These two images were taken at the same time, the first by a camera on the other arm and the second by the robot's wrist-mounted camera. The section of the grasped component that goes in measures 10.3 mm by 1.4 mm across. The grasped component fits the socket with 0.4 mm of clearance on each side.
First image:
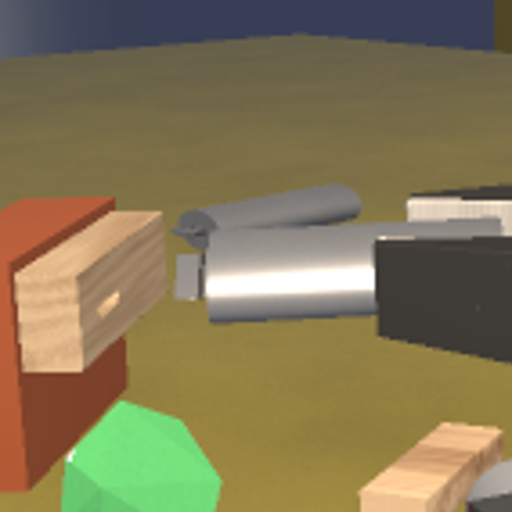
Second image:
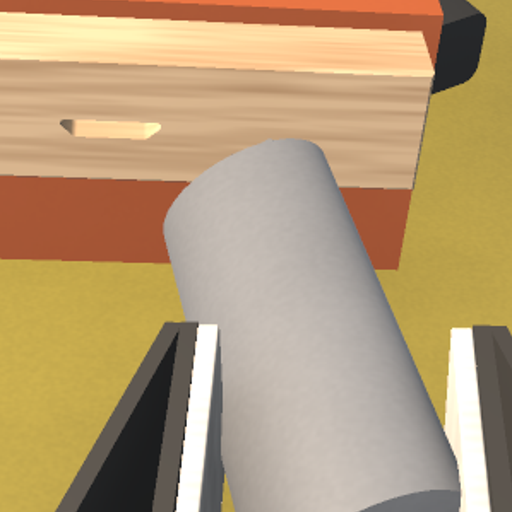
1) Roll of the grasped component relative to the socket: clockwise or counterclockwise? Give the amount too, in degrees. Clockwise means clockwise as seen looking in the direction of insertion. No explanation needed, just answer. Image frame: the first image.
Counterclockwise, 35°
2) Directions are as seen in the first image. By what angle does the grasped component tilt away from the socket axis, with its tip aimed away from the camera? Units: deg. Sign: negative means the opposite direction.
-7
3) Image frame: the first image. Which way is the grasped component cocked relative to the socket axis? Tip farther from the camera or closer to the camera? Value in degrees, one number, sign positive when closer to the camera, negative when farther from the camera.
7
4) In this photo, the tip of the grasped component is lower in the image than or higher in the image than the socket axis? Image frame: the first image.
Higher
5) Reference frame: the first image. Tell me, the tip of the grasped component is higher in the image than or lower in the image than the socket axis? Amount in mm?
Higher, 4.4 mm
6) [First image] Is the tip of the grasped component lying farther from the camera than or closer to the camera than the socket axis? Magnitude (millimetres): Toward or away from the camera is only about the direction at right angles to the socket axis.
Farther, 12.6 mm
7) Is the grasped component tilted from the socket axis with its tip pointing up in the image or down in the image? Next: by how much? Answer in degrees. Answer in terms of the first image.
Down, 3°
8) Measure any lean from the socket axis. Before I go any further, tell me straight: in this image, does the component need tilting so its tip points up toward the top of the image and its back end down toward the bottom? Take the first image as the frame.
Yes
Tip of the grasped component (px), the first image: [176, 278]
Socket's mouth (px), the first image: [108, 304]
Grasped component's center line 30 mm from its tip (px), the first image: [350, 270]
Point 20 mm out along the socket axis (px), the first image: [227, 304]
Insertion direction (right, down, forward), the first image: [-0.99, 0.01, 0.13]
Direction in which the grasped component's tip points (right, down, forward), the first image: [-1.00, 0.05, 0.00]
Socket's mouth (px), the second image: [110, 129]
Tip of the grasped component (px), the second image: [233, 165]
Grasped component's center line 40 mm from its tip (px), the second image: [319, 417]
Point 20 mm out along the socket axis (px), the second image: [108, 236]
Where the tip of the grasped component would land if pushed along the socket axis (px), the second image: [229, 125]
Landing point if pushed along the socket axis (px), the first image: [131, 279]
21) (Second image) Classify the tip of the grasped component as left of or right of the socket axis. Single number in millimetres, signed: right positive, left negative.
13.3
